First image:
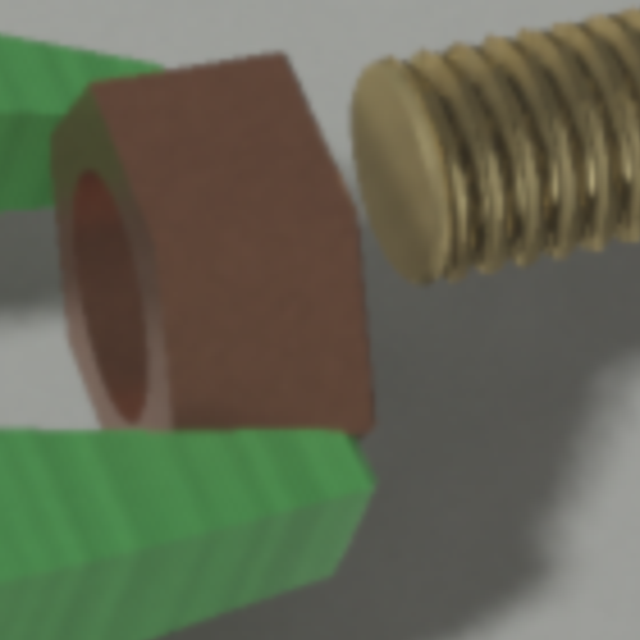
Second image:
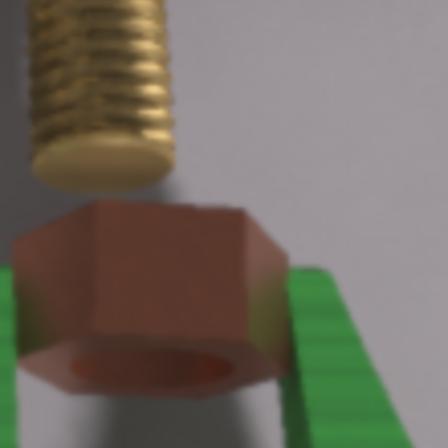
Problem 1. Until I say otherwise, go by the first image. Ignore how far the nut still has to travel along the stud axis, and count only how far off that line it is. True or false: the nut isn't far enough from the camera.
True

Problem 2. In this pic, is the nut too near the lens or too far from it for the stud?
Too near

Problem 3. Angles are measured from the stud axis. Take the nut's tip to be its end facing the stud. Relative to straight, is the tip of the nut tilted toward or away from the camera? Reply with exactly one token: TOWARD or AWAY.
TOWARD

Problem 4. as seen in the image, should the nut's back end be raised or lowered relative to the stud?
it should be lowered.

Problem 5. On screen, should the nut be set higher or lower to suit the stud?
higher

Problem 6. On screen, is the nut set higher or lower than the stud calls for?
lower

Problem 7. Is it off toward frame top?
No
